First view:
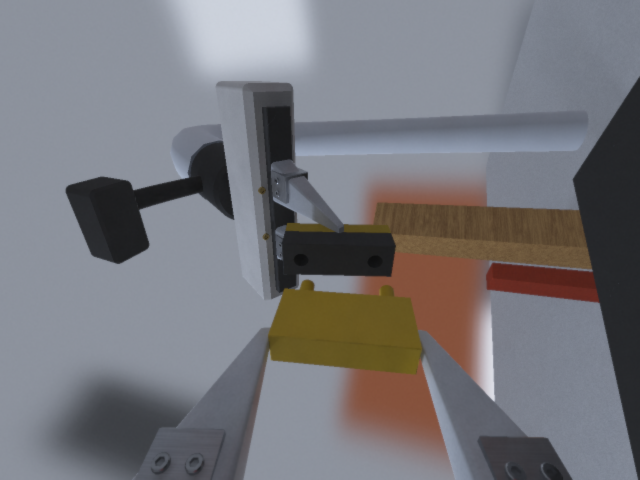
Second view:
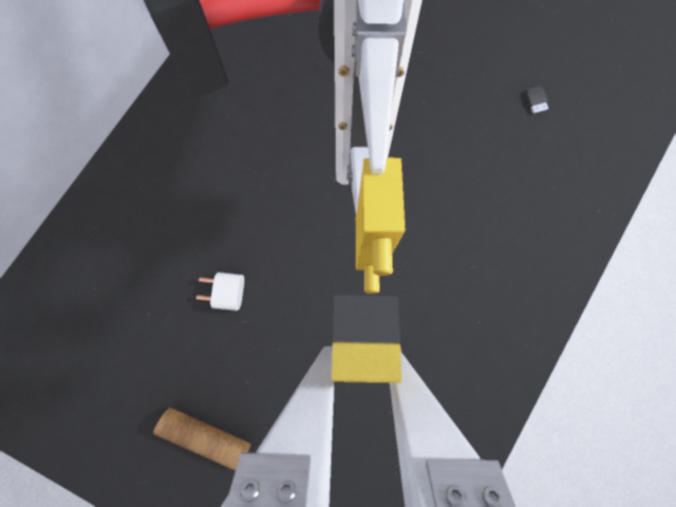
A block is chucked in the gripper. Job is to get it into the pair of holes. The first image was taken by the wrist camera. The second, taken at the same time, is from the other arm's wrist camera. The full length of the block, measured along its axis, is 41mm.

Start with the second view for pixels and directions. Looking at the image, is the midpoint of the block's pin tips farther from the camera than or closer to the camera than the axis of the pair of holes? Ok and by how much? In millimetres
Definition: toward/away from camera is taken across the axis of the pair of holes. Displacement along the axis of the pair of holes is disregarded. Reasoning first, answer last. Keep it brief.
The second view: leading end at [376, 284], pair of holes at [360, 313]
The first view: leading end at [346, 287], pair of holes at [337, 260]
Let g be the gap along the axis, d the offset away from the second view's camera, and s the offset to the right in the second view
s ≈ 6.3 mm
In the second view it looks 11.8 mm out along the axis: 0.98 g - 0.19 d + 0.01 s = 11.8
In the first view it looks 3.6 mm across the axis (right is positive): 0.99 d - 0.16 s = 3.6
Solving: g = 12.9 mm, d = 4.7 mm
Answer: Farther, 4.7 mm

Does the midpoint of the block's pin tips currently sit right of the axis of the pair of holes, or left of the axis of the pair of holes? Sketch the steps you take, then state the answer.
Leading end at [376, 284], pair of holes at [360, 313]
Gap along the axis ≈ 12.9 mm
Pushed straight in, it lands at [377, 316]
Its miss has a component of 16.4 px right
Scale that way ≈ 2.6 px/mm
Offset = 16.4 / 2.6 = 6.3 mm
Answer: Right

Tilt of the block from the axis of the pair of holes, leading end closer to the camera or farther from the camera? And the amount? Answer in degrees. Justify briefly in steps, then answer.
Leading end at [376, 284]
30 mm back along its center line: [374, 216]
If it were straight, that would be at [375, 218]
The difference has a component of 3.0 px closer to the camera
At about 1.09 px/mm, that's 3.0 / 1.09 = 2.8 mm
Its rear end leans asin(2.8 / 30) = 5° that way, so its leading end points farther from the camera
Answer: Farther, 5°

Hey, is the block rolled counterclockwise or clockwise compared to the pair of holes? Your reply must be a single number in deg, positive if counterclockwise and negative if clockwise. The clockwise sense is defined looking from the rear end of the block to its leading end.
1
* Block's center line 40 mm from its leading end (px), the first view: [342, 353]
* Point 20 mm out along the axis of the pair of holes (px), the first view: [339, 285]
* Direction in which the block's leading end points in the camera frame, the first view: [0.12, -0.47, 0.87]
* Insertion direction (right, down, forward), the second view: [-0.02, 0.93, -0.37]
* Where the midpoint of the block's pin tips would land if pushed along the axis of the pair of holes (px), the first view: [345, 271]

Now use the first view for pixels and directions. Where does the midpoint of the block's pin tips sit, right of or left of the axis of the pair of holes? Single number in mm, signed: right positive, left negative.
3.5

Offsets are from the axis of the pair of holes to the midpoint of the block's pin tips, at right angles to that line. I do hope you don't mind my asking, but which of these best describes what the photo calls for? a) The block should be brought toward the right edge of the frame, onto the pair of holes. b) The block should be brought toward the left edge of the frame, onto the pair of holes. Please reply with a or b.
b
